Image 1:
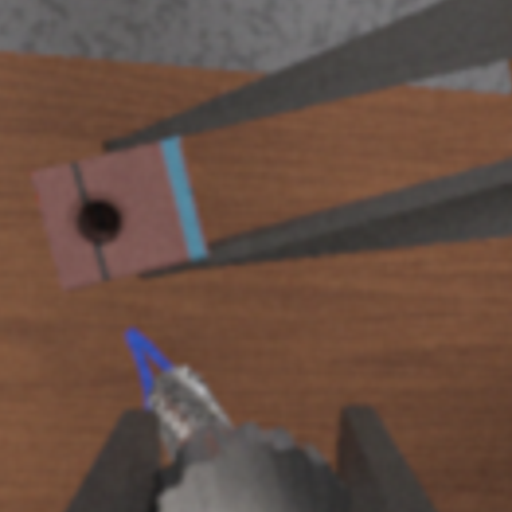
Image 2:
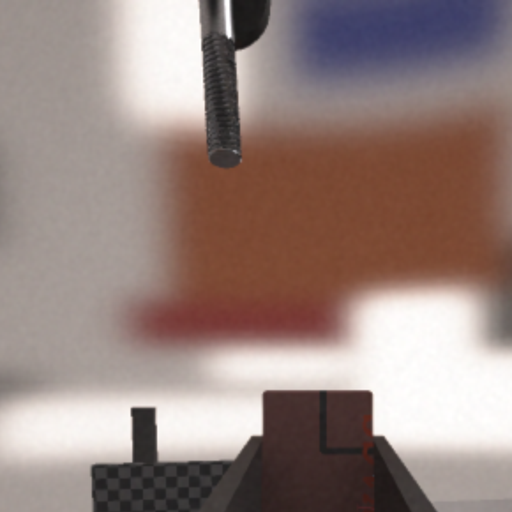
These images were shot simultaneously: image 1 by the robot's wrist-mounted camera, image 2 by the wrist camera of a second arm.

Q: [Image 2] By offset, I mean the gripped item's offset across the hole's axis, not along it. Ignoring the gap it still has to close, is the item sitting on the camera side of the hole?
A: Yes

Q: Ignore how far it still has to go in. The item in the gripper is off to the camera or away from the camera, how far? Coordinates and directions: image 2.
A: To the camera, 6.4 mm.

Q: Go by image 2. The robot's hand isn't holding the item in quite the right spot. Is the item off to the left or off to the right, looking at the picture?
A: It's off to the left.

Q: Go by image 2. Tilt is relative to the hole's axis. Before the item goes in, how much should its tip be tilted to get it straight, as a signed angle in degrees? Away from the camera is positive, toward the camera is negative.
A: -5°

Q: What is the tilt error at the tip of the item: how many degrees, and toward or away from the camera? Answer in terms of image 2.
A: 5° away from the camera

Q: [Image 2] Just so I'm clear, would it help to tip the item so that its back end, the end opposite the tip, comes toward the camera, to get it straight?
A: No

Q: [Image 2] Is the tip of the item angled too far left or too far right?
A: Too far right
